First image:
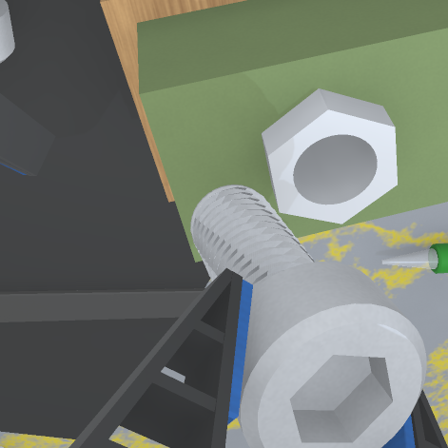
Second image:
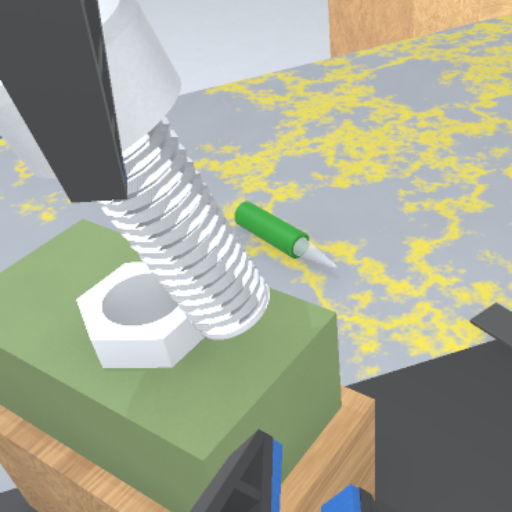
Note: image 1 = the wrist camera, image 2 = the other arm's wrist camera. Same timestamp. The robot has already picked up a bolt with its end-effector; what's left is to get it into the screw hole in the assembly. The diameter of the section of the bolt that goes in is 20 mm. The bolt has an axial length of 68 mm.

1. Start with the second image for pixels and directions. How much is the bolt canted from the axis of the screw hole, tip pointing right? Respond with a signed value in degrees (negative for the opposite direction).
+17.6
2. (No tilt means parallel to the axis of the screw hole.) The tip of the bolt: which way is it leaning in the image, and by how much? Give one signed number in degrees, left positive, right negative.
-17.6°
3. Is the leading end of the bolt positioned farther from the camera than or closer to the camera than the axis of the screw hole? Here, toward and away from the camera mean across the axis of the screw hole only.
Closer
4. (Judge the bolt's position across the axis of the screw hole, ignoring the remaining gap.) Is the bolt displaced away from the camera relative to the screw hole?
No
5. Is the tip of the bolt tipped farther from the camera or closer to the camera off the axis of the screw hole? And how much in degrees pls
Farther, 0.2 deg
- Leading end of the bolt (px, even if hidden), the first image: (230,221)
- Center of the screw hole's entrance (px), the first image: (335,171)
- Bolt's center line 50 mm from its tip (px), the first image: (302,336)
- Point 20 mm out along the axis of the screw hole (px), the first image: (357,224)
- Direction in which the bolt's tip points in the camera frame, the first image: [-0.36, -0.36, 0.86]
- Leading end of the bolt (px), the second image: (233,309)
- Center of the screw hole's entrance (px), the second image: (142,298)
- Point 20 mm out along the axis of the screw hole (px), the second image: (121,232)
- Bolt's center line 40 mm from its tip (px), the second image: (140,174)
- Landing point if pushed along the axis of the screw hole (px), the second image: (236,323)
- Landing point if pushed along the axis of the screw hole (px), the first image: (227,208)
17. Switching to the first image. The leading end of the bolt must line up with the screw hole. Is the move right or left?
Right
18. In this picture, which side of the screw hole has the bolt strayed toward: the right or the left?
It has strayed toward the left.
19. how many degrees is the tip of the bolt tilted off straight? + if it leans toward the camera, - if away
-13.2°
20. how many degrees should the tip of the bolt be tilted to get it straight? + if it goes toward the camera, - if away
+13.2°
